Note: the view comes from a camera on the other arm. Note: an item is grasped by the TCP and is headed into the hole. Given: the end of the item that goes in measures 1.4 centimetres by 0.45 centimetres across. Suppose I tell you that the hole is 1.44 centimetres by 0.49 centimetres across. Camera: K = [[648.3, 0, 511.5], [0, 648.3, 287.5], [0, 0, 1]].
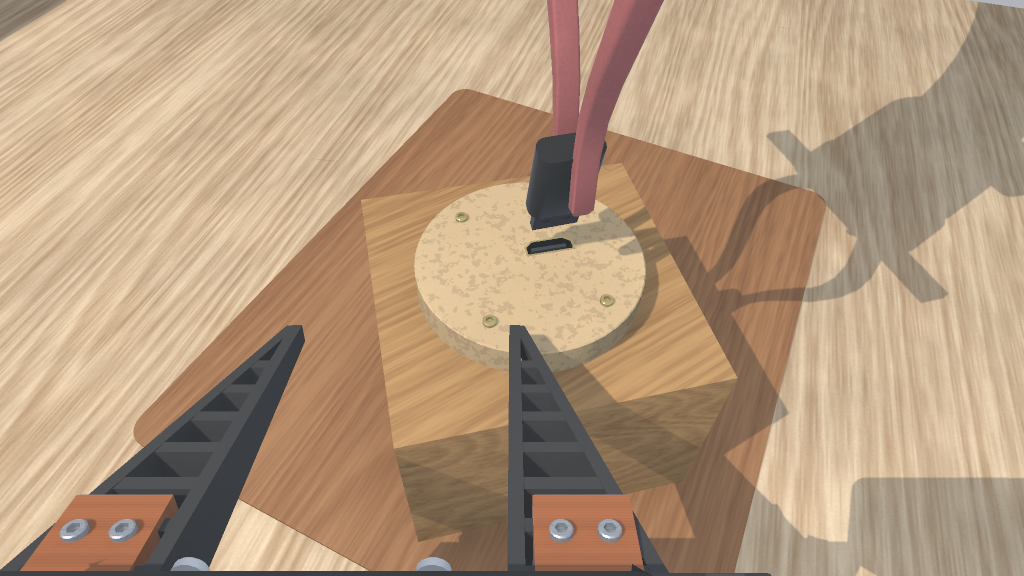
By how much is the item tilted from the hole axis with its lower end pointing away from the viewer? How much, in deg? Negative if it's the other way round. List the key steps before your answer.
If it were straight, the item would be seen about 46° from end-on
It's seen about 32° from end-on
Its tail end leans 46 - 32 = 14° toward the viewer, so its lower end points away from the viewer
So: 14

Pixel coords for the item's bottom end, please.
(552,220)

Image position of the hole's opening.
(548,245)

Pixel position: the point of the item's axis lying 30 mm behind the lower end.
(568,160)

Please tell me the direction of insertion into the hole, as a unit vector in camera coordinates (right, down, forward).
[-0.02, 0.64, 0.76]

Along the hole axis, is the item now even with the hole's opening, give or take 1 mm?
no

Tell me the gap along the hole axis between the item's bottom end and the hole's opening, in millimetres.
10.9 mm

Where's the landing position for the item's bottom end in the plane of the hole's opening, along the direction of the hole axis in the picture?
(550,245)
